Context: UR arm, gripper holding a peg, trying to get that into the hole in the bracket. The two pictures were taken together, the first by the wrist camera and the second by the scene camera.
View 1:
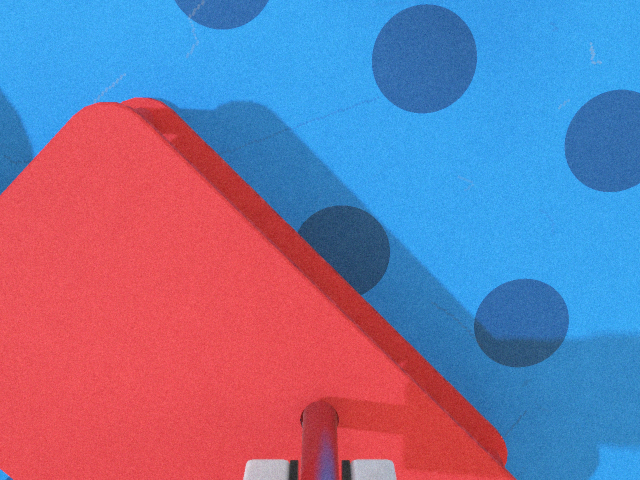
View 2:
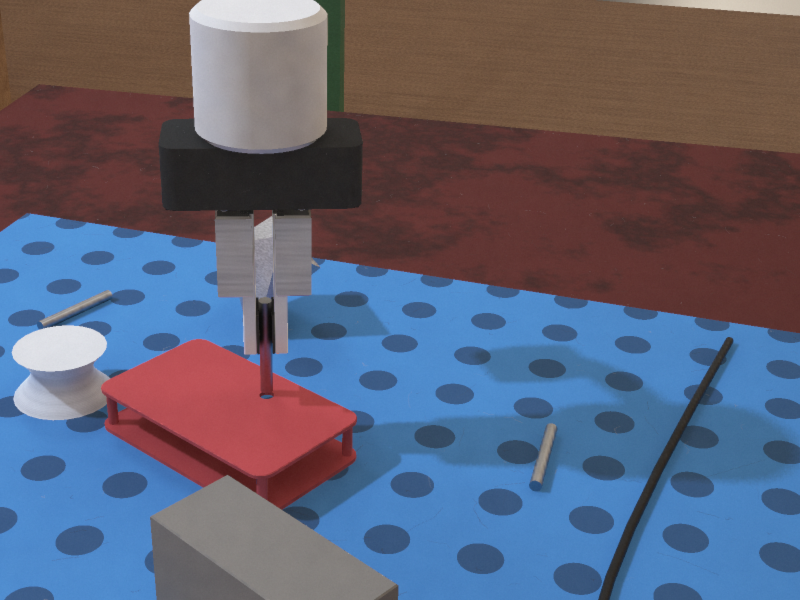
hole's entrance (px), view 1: (319, 420)
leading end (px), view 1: (319, 415)
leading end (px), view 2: (266, 389)
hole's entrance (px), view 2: (266, 395)
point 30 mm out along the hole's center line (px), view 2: (265, 342)
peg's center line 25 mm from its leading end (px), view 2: (265, 347)
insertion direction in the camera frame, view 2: [-0.03, 0.88, 0.47]
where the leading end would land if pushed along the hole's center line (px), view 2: (266, 392)
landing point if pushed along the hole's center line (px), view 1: (319, 410)

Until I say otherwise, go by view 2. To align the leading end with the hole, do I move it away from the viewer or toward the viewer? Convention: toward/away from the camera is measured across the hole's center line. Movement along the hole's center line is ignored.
toward

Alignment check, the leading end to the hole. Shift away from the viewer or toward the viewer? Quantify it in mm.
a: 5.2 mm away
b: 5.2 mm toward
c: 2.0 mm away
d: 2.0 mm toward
d

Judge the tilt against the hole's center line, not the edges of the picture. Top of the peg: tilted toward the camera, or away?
Toward

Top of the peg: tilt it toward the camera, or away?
Away
